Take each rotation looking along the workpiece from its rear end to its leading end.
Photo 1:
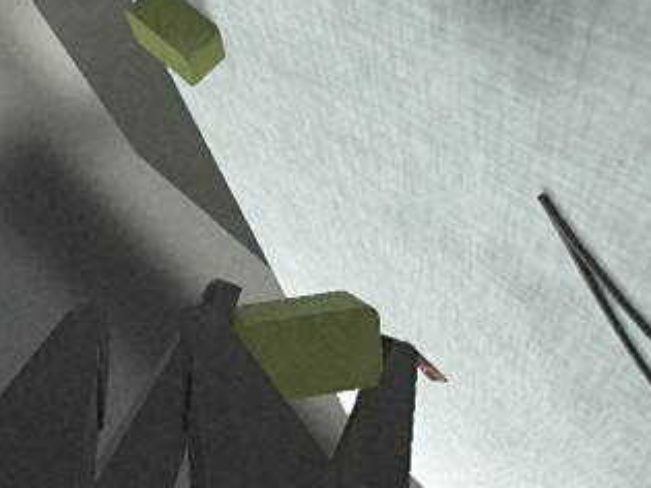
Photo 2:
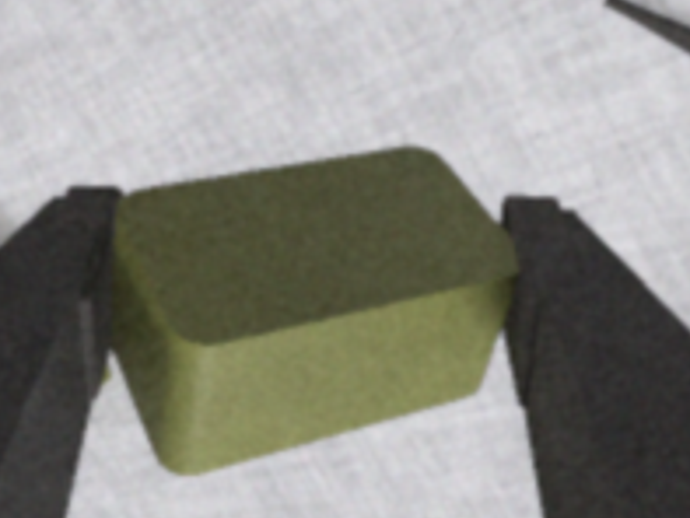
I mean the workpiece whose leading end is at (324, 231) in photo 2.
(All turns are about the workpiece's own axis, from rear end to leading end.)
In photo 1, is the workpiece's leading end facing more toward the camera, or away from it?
Toward

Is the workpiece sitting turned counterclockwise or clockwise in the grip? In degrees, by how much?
26° clockwise

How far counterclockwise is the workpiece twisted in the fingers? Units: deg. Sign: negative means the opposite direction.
-26
